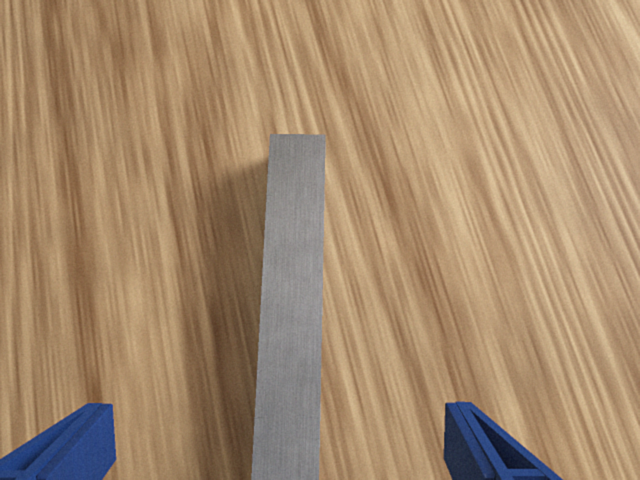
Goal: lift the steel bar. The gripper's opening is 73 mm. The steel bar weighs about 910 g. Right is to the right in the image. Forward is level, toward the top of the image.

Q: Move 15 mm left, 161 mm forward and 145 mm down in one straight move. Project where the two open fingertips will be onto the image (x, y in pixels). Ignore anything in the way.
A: [217, 120] and [343, 119]

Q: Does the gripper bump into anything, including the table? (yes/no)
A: yes

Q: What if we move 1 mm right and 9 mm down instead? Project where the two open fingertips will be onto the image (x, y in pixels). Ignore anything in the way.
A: [133, 428] and [437, 427]

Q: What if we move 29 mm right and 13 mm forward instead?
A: [246, 369] and [565, 368]

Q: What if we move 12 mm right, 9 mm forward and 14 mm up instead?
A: [151, 390] and [513, 389]

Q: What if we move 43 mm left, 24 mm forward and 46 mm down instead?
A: [45, 341] and [272, 341]
